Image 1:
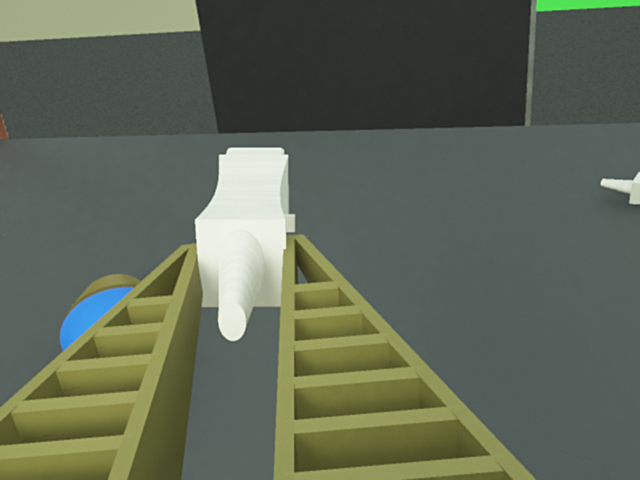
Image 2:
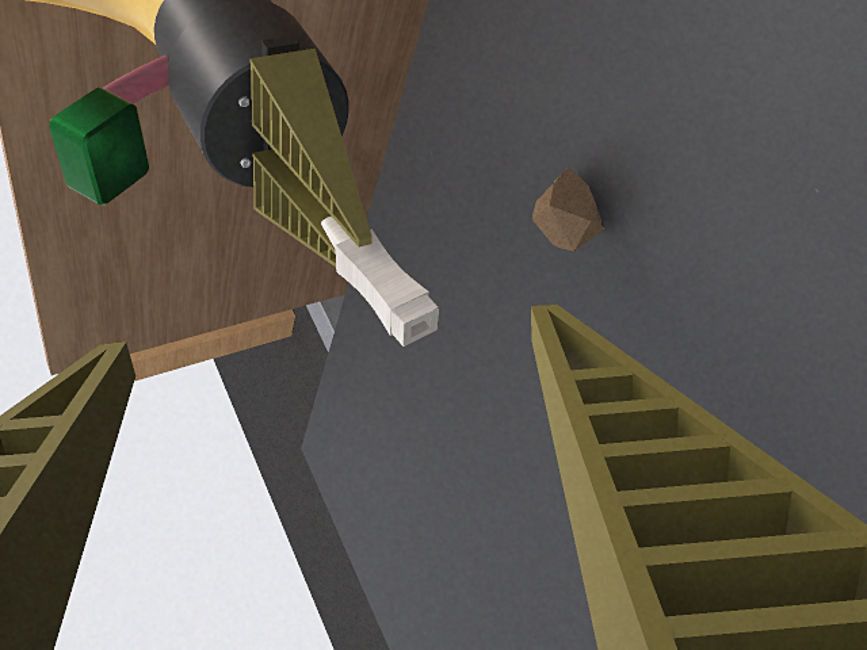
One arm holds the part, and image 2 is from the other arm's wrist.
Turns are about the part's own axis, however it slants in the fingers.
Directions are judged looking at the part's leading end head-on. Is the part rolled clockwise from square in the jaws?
No

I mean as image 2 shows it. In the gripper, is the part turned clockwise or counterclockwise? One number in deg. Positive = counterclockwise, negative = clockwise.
5.1

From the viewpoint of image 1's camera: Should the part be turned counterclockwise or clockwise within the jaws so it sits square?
Counterclockwise

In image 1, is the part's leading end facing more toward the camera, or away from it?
Away

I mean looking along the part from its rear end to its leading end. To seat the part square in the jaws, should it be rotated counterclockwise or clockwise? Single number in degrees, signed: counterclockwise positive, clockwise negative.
5.1
